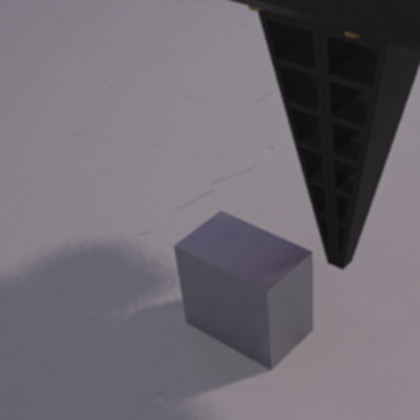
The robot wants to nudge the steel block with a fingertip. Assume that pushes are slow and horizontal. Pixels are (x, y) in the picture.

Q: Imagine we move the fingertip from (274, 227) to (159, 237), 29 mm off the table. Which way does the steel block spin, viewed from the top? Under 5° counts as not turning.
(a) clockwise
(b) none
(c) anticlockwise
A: c
